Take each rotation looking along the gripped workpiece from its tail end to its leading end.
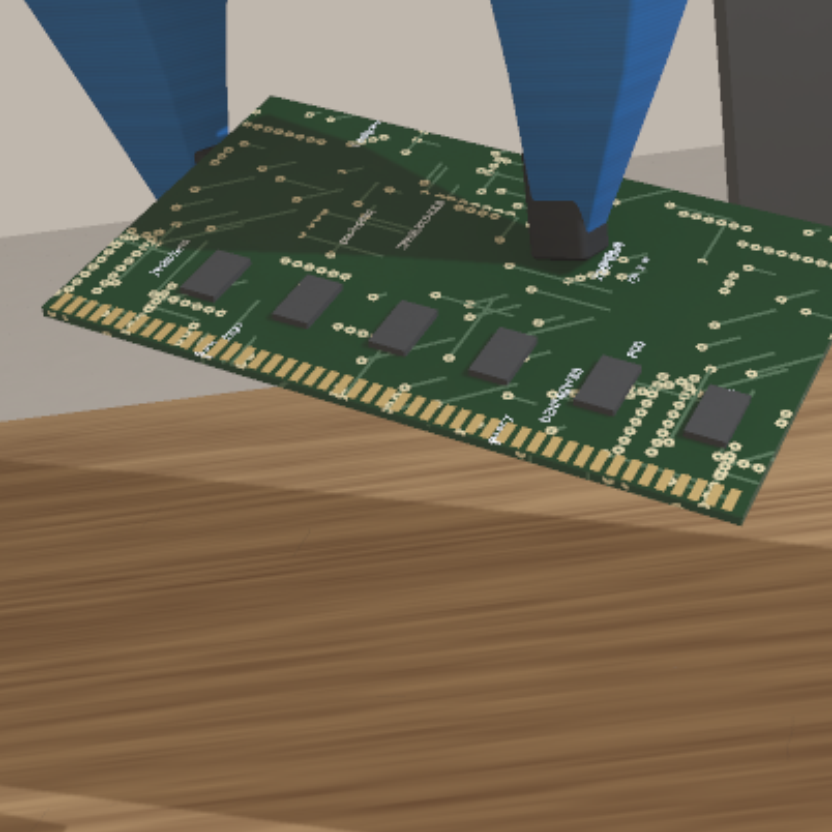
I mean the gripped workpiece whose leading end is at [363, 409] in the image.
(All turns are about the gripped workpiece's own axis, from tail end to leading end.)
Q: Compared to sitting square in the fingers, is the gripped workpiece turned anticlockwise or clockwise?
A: anticlockwise
